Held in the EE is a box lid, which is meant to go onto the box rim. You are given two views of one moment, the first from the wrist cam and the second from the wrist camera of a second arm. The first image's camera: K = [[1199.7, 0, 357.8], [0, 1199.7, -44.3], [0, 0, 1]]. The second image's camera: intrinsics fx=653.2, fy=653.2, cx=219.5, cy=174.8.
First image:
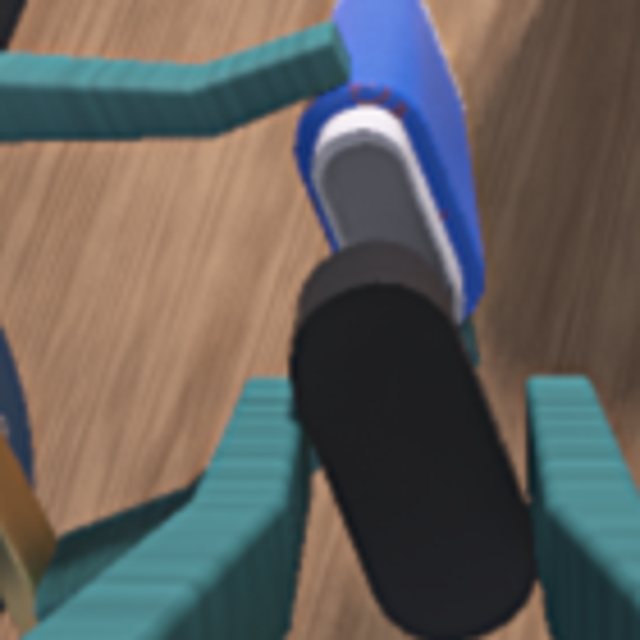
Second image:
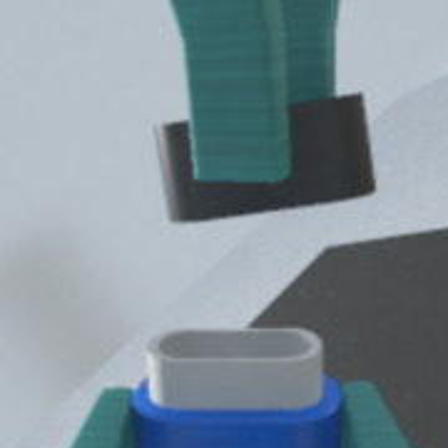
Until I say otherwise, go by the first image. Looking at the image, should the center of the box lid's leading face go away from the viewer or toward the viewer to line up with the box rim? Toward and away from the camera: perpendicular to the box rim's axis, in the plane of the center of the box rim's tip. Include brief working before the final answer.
The first image: leading end at (405,398), box rim at (388,242)
The second image: leading end at (271,204), box rim at (233,343)
Let g be the gap along the axis, d the offset away from the first image's camera, and s the offset to the right in the first image
s ≈ 3.1 mm
In the first image it looks 18.6 mm out along the axis: 0.39 g + 0.92 d - 0.02 s = 18.6
In the second image it looks 26.0 mm out along the axis: 0.9 g - 0.2 d + 0.4 s = 26.0
Solving: g = 29.3 mm, d = 7.9 mm
Answer: toward

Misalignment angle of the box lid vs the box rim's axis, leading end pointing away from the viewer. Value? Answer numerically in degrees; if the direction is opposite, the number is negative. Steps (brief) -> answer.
If it were straight, the box lid would be seen about 30° from end-on
It's seen about 21° from end-on
Its tail end leans 30 - 21 = 9° toward the viewer, so its leading end points away from the viewer
Answer: 9

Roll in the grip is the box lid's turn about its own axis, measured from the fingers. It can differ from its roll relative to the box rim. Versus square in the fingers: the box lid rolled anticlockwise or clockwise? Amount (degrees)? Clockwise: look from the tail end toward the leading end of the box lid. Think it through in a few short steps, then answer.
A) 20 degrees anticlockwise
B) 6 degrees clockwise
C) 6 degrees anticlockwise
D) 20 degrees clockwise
Across its leading end, its midline runs from (334,427) to (477,370)
Square in the fingers, that would run from (329,400) to (482,396)
So it's rolled about 20° anticlockwise
Answer: A

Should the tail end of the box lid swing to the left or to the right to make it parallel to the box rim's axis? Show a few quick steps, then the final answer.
Leading end at (405,398)
10 mm back along its center line: (410,431)
If it were straight, that would be at (405,444)
The difference has a component of 4.4 px to the right
At about 8.7 px/mm, that's 4.4 / 8.7 = 0.5 mm
Its tail end leans asin(0.5 / 10) = 3° that way, so its leading end points to the left
Answer: left
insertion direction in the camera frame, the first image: [0.05, -0.17, 0.99]
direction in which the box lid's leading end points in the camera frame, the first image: [-0.01, -0.01, 1.00]
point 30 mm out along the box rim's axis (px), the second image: (228,202)
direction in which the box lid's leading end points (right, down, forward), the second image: [0.16, 0.98, 0.09]
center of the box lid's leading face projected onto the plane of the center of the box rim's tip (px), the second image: (274,344)
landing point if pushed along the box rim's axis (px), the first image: (407,293)

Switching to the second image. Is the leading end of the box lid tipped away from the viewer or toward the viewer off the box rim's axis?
toward

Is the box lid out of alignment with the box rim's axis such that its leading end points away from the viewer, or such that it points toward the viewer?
toward
